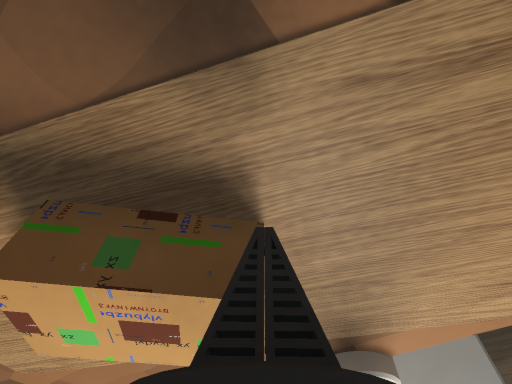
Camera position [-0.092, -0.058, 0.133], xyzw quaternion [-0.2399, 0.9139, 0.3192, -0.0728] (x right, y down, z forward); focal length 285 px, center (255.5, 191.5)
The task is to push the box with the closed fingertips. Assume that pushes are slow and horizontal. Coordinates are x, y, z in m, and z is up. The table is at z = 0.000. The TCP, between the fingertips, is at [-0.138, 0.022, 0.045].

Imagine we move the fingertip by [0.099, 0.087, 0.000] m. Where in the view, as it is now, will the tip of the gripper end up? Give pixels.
[10, 268]

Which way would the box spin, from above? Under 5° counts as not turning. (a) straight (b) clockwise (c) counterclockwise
c
